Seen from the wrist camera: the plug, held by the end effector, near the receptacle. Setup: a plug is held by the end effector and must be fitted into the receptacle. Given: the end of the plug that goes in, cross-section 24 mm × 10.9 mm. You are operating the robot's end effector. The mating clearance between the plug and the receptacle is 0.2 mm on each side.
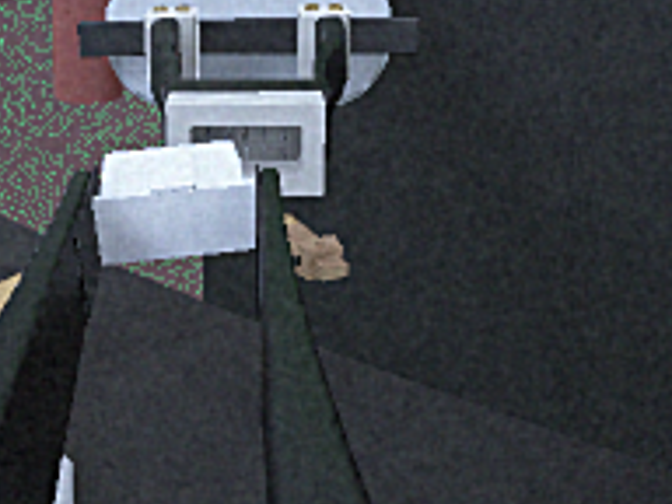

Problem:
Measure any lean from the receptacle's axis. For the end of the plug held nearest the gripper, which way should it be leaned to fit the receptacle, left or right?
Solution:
left
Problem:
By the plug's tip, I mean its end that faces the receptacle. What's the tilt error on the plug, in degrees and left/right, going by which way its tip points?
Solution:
7° left
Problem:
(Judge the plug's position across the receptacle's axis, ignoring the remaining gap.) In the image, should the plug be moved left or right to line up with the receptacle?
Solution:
Right
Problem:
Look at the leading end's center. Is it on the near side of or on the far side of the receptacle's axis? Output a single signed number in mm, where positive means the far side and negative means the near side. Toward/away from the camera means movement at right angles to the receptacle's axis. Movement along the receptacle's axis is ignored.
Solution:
-3
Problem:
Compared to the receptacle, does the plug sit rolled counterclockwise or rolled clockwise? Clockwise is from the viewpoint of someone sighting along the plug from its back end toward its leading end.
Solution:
counterclockwise
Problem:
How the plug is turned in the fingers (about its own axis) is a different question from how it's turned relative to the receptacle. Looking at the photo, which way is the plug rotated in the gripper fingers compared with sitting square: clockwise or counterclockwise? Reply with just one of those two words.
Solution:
counterclockwise
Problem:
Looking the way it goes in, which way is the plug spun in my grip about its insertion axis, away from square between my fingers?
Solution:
Counterclockwise
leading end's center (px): (171, 174)
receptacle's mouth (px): (245, 151)
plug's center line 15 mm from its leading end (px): (174, 206)
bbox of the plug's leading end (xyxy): [103, 139, 238, 208]
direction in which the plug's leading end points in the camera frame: [-0.10, -0.32, 0.94]
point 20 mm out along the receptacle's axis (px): (244, 185)
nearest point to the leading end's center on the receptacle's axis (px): (244, 198)
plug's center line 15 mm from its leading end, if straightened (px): (163, 206)
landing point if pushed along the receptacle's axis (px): (183, 130)
